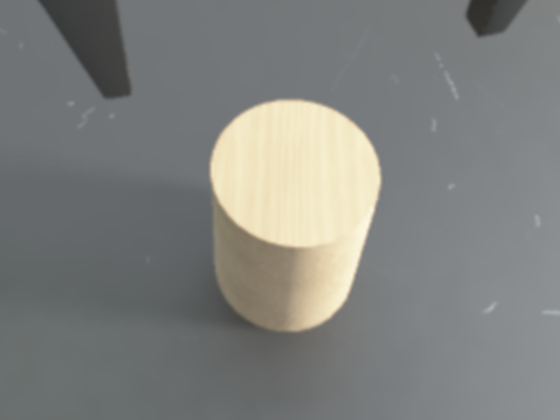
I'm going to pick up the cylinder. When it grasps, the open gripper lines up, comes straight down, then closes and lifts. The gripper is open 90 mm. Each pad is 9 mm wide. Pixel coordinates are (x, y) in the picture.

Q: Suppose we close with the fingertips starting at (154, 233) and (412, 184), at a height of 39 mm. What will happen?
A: It's held firmly, and lifts cleanly.
